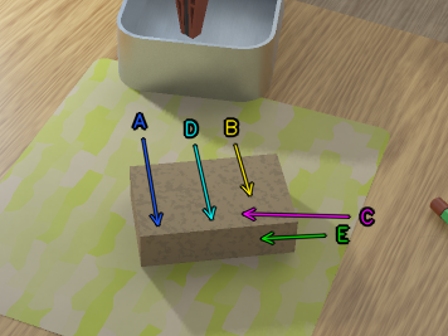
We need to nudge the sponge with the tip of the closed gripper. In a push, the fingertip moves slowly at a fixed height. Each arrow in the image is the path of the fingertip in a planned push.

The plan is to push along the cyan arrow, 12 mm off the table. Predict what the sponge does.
It slides along with almost no turn.
